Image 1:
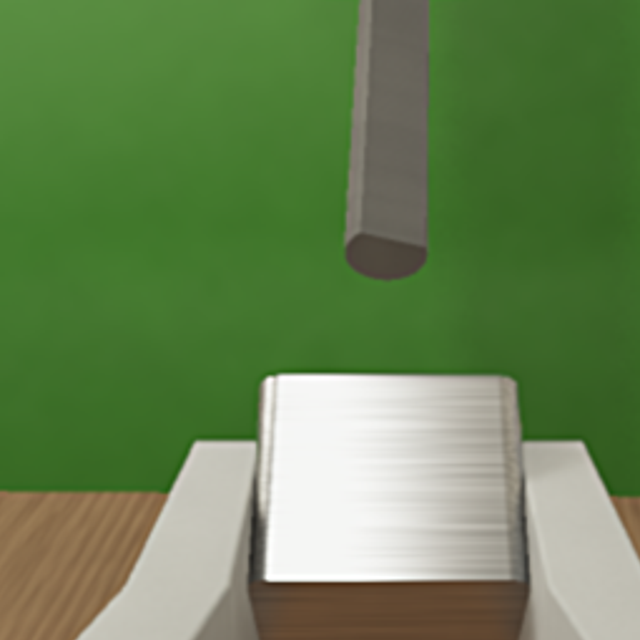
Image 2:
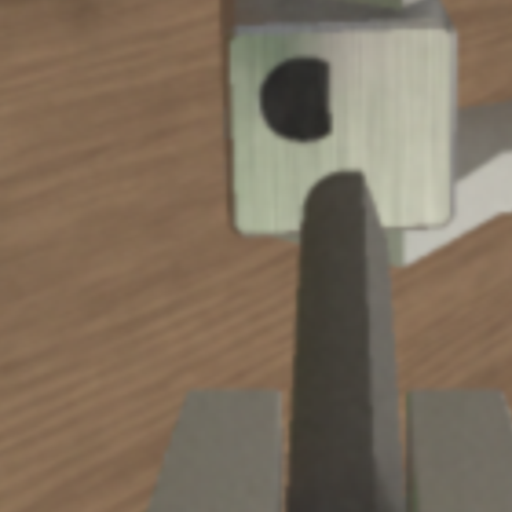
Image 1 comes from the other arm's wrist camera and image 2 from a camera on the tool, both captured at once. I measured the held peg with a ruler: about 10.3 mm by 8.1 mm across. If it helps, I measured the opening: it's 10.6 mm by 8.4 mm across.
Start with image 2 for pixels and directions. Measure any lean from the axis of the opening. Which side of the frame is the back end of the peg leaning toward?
Left

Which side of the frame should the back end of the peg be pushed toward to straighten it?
Right

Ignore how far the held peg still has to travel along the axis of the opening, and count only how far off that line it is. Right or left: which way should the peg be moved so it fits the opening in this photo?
left

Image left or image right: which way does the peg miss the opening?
Image right

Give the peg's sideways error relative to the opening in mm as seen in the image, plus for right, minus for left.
+2.5 mm

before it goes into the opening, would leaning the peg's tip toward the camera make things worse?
no

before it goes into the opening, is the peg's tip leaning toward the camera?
no

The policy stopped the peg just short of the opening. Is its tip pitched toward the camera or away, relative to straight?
Its tip is pitched away from the camera.

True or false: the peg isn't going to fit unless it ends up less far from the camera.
True

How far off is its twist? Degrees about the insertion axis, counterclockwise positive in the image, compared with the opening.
+17
